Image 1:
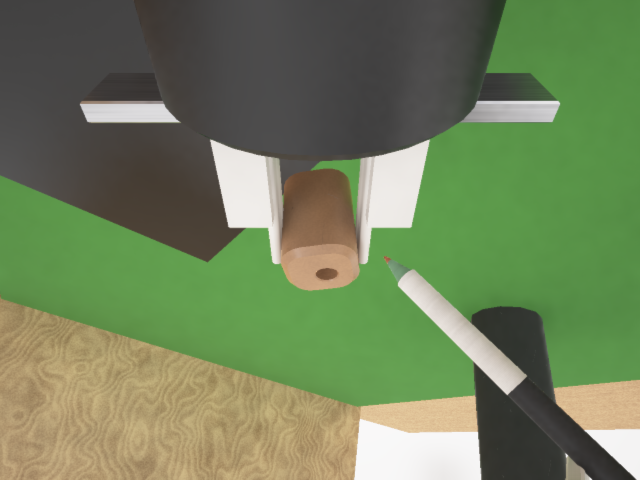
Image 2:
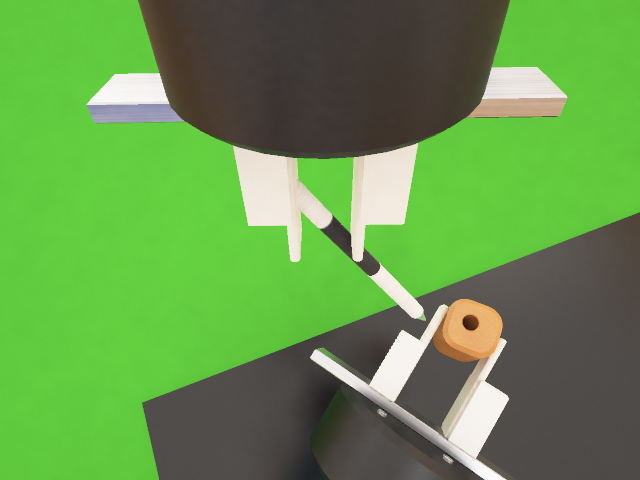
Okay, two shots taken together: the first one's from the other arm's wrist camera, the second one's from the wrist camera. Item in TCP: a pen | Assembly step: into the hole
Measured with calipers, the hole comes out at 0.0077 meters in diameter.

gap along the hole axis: 0 mm
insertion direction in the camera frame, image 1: [-0.02, -0.79, 0.62]
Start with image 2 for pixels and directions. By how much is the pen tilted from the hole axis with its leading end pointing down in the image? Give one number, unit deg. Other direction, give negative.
18
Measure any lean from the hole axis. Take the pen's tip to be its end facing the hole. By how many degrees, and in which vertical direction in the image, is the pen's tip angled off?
18° down
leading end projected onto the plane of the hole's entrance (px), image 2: (425, 320)
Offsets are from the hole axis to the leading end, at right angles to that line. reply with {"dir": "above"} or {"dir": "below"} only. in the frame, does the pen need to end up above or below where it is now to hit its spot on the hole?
{"dir": "below"}
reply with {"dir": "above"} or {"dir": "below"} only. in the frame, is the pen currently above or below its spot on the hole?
{"dir": "above"}
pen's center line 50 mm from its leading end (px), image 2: (374, 270)
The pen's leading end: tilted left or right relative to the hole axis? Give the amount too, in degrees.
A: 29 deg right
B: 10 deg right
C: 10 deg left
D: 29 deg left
A
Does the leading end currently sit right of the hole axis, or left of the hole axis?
left
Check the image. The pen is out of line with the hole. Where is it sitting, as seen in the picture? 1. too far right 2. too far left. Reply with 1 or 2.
2
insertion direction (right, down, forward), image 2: [0.14, 0.34, 0.93]
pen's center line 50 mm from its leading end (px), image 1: (512, 380)
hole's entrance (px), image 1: (326, 275)
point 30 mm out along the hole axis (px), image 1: (330, 358)
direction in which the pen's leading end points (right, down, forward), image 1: [-0.59, -0.63, 0.51]
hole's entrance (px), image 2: (470, 322)
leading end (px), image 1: (384, 256)
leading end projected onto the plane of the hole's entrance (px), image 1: (384, 255)
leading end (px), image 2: (425, 320)
